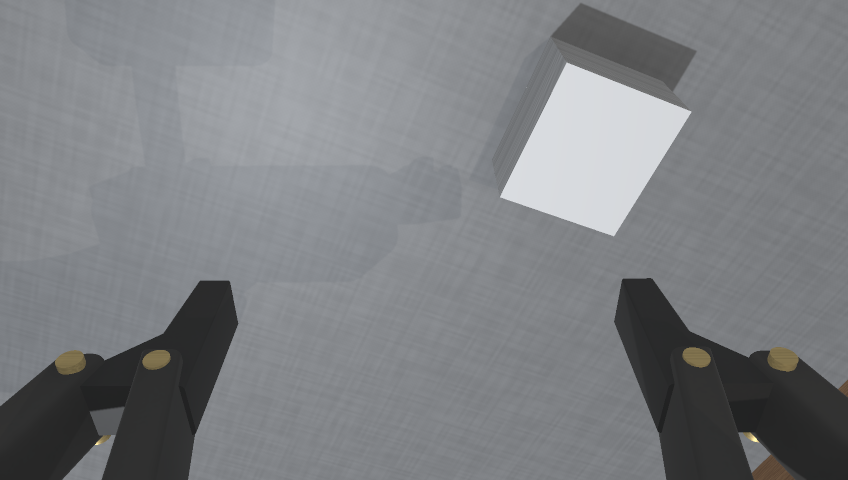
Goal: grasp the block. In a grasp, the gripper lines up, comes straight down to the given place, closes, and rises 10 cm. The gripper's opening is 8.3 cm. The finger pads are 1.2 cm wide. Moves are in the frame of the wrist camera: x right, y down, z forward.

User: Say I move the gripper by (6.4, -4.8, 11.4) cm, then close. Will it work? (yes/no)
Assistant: yes

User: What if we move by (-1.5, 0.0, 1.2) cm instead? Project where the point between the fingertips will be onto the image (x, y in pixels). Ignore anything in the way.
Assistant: (363, 297)

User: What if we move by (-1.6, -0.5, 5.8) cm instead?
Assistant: (373, 267)

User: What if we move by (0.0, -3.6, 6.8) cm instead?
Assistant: (425, 171)

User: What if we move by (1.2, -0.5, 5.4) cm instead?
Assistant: (466, 269)

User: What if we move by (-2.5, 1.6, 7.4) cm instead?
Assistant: (348, 327)

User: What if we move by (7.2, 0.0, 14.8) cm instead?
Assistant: (587, 270)

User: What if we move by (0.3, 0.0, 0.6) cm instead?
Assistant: (440, 299)
